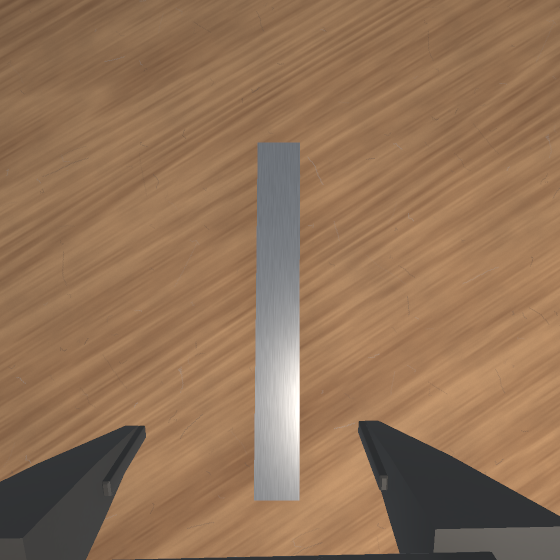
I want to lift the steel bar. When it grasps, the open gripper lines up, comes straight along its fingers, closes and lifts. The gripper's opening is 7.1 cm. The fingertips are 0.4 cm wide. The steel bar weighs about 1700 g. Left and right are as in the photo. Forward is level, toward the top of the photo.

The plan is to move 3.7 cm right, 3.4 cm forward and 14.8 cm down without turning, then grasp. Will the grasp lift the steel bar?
No.

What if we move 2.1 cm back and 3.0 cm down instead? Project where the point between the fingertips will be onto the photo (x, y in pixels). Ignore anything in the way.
(257, 455)

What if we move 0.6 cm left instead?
(234, 428)
